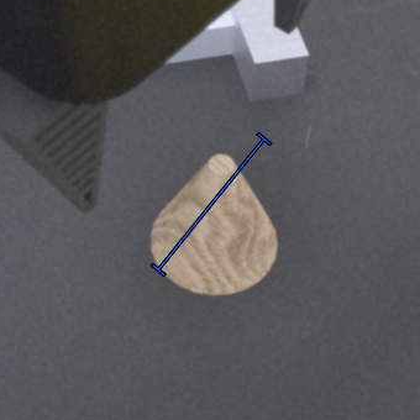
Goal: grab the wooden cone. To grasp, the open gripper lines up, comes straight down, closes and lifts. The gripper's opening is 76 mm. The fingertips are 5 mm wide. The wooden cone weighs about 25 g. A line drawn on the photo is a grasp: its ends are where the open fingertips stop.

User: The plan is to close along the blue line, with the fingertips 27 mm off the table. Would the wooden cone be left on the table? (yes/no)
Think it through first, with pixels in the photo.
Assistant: Open fingertips: (158, 269) and (264, 138)
Way in: clear.
The fingers overlap it by 22 mm from their tips.
Width at the pads: 27 mm
Once gripped, the pads press on it about 25° from head-on.
Weight: about 25 g
Center of mass: (216, 219), 1 mm horizontally from the middle of where it's gripped
The pads can hold that.
Answer: no
